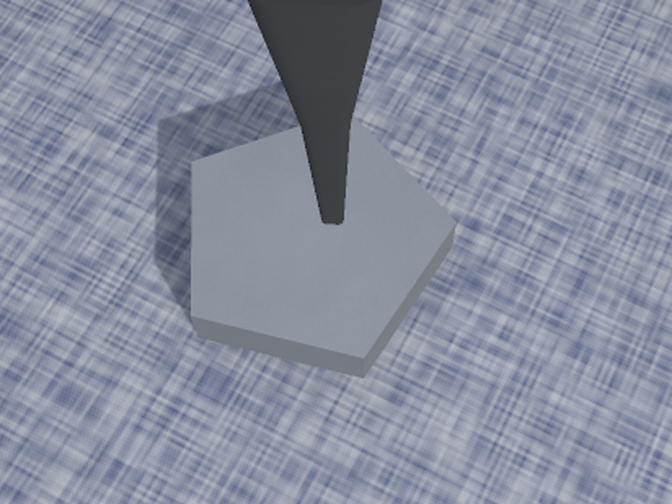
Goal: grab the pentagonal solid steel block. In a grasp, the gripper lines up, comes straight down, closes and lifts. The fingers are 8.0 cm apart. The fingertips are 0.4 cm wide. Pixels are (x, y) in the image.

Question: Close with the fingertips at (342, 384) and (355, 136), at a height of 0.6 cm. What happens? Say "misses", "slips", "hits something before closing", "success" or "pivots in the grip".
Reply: hits something before closing
